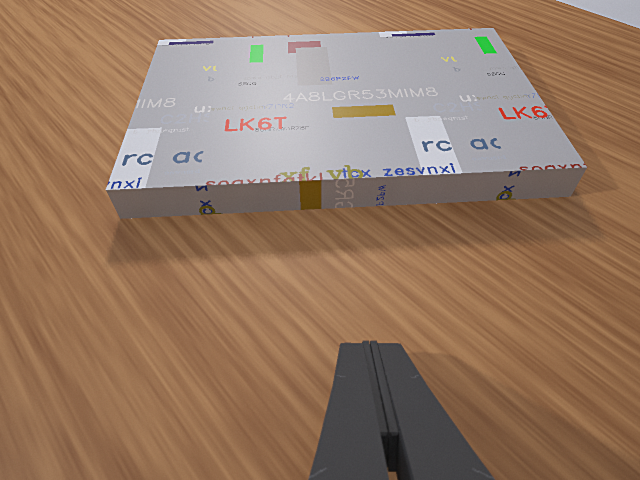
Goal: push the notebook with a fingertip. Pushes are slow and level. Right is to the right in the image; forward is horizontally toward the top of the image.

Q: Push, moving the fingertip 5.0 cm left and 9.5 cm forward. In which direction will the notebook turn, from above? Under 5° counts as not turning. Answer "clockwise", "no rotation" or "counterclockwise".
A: clockwise
